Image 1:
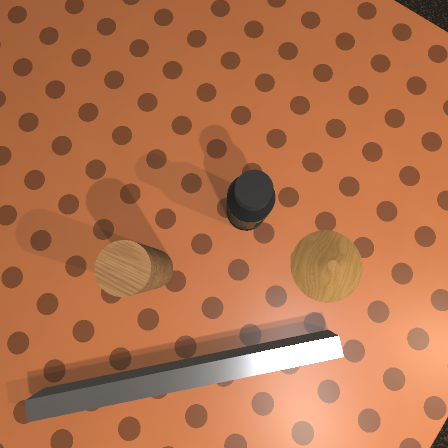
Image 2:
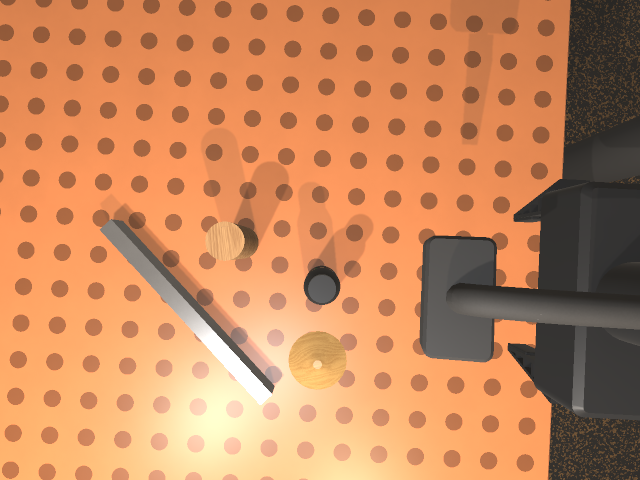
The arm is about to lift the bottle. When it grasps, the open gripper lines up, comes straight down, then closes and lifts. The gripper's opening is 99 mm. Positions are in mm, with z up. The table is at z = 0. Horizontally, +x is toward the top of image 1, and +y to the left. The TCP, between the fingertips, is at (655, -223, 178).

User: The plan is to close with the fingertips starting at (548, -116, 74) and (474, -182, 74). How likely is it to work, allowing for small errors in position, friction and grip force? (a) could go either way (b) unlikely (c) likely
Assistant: c
